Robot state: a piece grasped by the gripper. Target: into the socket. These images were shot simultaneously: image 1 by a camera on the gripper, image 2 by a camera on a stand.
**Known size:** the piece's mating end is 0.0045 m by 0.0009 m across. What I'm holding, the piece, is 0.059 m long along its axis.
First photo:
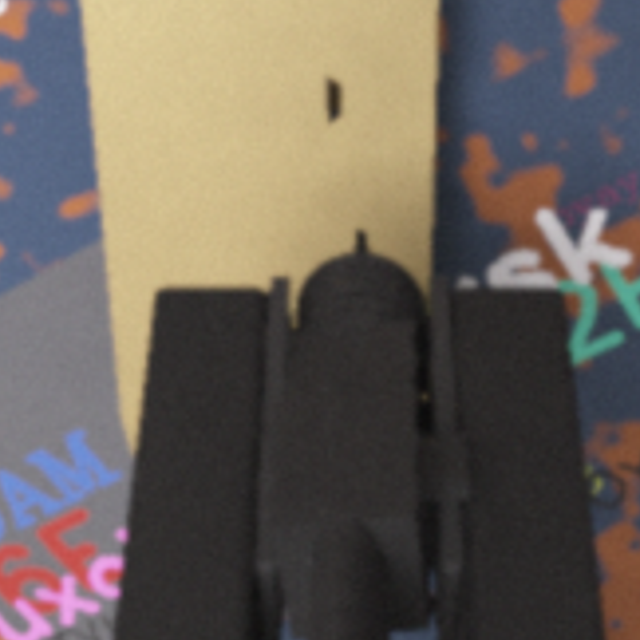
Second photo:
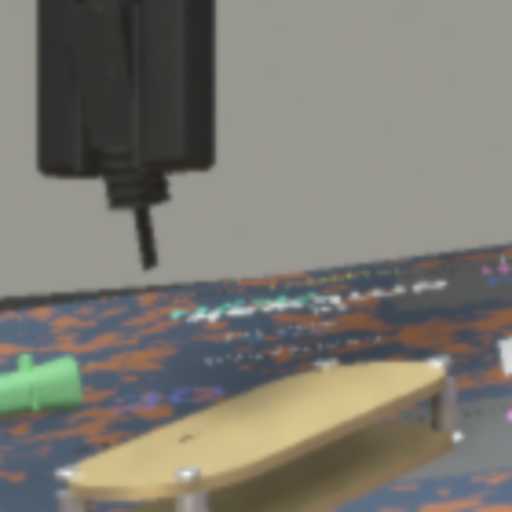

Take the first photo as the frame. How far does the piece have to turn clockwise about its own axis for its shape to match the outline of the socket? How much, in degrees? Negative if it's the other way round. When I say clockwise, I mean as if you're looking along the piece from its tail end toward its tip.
6.8

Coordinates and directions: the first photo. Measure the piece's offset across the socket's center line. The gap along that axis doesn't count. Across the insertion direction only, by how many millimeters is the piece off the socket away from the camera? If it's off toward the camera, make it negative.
+0.7 mm
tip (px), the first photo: x=363, y=249
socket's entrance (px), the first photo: x=334, y=100
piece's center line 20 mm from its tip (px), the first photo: x=359, y=371
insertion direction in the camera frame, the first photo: [0.00, -0.53, 0.85]
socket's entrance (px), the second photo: x=186, y=438
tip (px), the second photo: x=150, y=268
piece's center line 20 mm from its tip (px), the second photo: x=130, y=149
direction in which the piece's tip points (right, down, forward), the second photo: [0.15, 0.94, 0.31]
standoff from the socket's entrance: 28.7 mm
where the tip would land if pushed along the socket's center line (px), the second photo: x=175, y=437
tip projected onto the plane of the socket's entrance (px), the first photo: x=362, y=107

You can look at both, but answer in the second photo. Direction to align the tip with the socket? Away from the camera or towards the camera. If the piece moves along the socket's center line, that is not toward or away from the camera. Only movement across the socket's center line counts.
towards

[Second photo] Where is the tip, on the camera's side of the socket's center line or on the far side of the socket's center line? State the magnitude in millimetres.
2.3 mm to the far side
